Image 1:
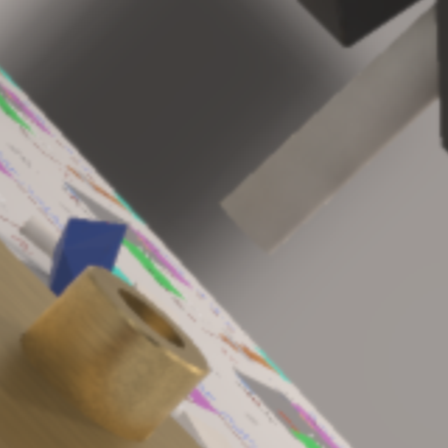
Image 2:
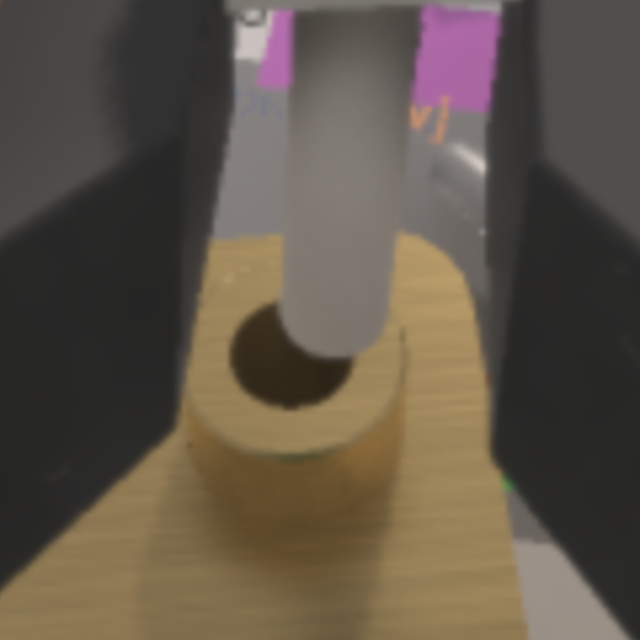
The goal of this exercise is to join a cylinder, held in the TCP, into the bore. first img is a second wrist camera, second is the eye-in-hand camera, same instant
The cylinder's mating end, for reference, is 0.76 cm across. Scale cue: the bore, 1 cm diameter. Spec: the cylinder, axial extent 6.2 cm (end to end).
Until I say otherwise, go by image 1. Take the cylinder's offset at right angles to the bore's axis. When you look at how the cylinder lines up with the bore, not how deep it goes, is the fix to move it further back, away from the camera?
Yes
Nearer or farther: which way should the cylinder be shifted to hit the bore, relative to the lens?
Farther
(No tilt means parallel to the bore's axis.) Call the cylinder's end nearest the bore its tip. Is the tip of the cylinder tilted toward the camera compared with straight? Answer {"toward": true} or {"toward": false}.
{"toward": false}
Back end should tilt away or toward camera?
away
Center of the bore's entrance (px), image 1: (152, 318)
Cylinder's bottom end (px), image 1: (245, 229)
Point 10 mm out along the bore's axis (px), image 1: (212, 256)
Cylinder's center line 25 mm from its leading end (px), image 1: (413, 72)
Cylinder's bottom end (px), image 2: (334, 310)
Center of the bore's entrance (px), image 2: (292, 353)
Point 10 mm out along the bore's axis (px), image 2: (288, 281)
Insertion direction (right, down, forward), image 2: [0.03, 0.69, 0.72]
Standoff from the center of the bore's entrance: 15 mm
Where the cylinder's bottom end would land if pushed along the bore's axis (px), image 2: (337, 421)
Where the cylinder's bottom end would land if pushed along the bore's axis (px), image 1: (148, 330)
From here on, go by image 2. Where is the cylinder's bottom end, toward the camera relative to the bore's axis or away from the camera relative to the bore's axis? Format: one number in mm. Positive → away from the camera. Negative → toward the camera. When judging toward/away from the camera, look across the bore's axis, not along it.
-6
